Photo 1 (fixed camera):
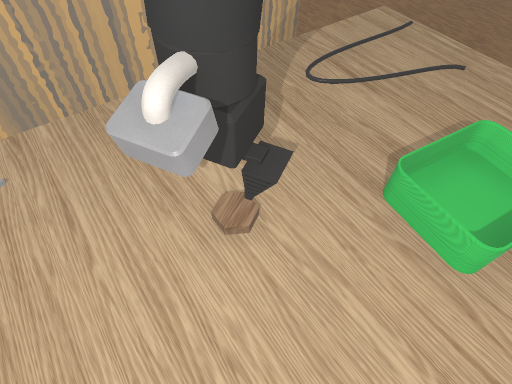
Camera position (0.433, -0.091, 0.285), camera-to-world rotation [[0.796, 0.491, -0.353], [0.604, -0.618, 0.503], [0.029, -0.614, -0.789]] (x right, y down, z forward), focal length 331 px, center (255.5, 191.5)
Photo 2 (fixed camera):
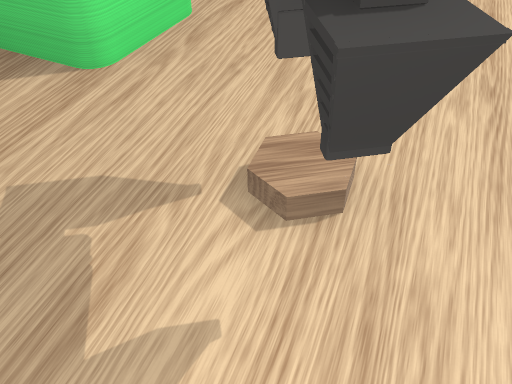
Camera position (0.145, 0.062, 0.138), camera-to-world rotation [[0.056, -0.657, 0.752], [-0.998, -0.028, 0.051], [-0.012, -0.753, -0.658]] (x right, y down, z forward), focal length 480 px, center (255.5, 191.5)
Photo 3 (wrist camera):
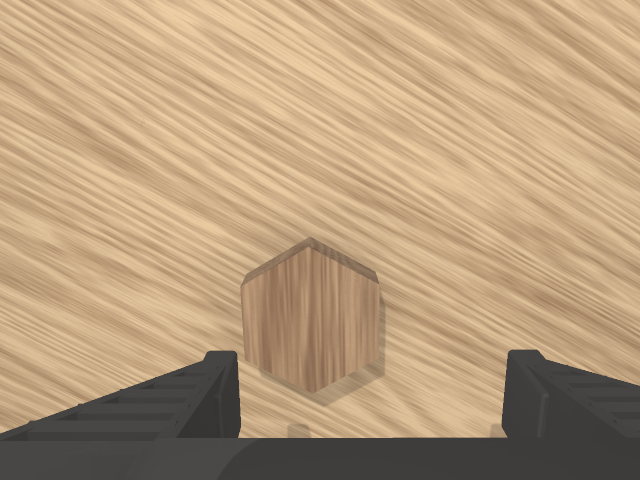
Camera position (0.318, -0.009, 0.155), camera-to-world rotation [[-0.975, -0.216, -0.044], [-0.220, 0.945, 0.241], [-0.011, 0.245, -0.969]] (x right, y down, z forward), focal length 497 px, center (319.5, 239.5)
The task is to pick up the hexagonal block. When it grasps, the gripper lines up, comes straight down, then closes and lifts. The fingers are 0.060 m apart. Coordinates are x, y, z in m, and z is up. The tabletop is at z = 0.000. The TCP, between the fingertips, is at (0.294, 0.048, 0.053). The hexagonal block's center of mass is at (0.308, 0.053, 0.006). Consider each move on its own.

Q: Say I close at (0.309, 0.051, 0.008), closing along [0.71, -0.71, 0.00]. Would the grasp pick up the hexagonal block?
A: Yes

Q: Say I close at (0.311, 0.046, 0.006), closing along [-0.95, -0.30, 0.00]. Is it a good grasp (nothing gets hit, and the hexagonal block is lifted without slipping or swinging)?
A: Yes.

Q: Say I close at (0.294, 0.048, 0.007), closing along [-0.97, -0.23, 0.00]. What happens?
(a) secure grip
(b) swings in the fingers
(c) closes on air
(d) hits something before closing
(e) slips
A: d
